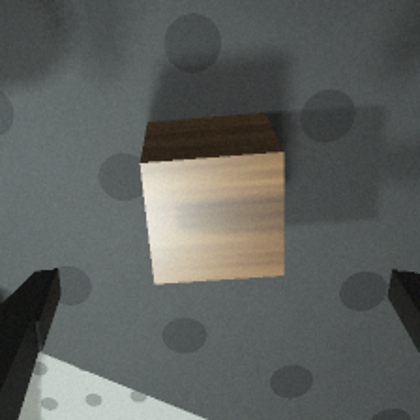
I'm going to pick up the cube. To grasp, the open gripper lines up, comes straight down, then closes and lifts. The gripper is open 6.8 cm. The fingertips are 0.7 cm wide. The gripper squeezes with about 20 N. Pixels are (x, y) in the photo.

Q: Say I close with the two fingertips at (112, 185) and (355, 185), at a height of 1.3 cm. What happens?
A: It's held firmly, and lifts cleanly.
